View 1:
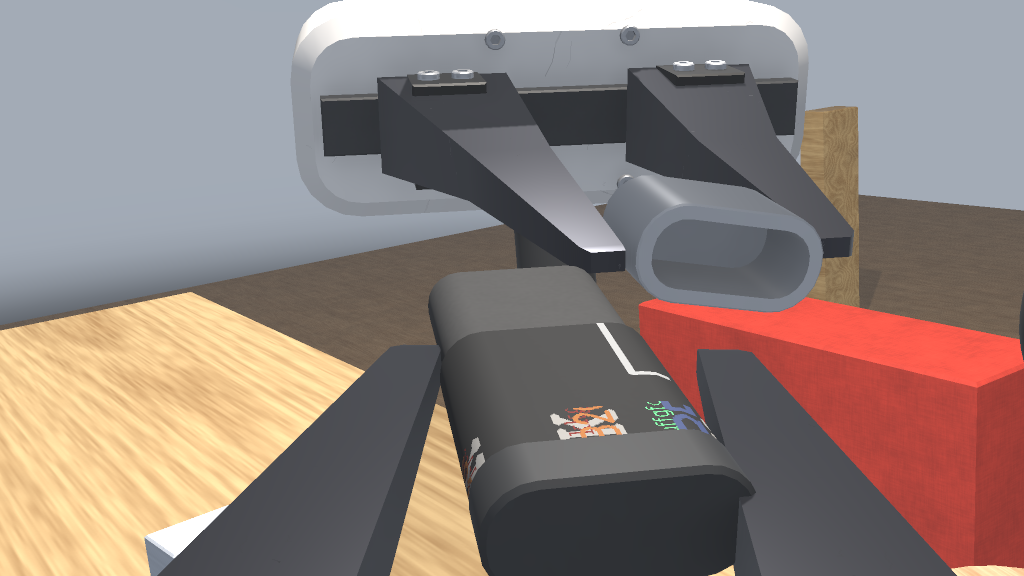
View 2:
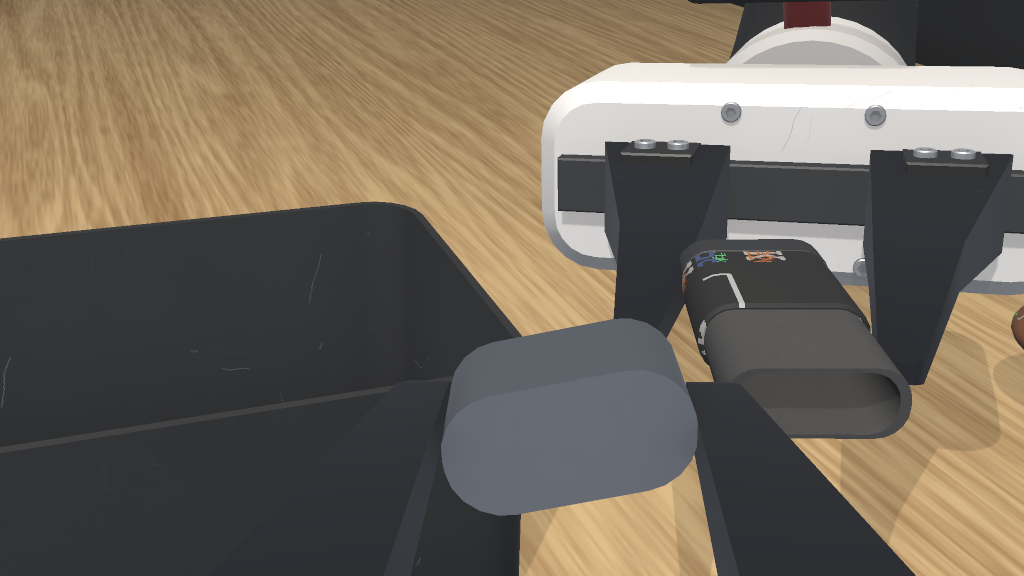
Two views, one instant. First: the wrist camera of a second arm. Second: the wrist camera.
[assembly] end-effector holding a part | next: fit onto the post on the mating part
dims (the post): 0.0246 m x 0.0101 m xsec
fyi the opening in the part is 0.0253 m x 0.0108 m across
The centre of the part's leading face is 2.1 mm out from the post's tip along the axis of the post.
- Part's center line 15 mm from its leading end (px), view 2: [568, 433]

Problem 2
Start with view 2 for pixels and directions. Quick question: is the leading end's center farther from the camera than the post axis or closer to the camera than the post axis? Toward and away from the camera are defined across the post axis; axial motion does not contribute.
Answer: Closer

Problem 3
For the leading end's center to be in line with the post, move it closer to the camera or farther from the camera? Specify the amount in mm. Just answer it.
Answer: Farther, 12 mm
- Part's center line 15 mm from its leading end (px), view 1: [695, 231]
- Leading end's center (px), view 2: [564, 384]
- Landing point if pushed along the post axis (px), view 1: [736, 264]

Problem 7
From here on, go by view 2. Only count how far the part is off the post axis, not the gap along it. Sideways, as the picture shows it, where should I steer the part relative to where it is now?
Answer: Further right

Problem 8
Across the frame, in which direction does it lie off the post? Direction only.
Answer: left
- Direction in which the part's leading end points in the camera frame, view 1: [0.21, 0.33, -0.92]
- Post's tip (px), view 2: [817, 403]
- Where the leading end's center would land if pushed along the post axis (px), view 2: [564, 378]

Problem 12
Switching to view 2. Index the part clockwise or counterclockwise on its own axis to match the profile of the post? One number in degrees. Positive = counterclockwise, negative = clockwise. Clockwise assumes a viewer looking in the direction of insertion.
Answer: -10.8
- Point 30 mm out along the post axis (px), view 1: [484, 241]

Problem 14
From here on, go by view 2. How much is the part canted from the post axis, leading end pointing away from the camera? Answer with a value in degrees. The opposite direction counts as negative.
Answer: -0.8

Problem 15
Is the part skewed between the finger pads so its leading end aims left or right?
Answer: Left
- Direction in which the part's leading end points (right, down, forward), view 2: [0.01, -0.30, 0.95]
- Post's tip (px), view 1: [513, 302]
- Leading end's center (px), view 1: [731, 259]

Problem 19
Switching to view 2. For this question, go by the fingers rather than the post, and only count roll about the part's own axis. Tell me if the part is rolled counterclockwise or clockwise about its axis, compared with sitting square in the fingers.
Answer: Counterclockwise
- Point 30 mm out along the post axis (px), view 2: [875, 517]

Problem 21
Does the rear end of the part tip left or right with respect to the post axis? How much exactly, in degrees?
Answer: Right, 2.4 deg

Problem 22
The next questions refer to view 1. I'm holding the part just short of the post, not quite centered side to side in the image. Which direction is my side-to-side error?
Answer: Rightward.

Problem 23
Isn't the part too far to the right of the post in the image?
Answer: Yes
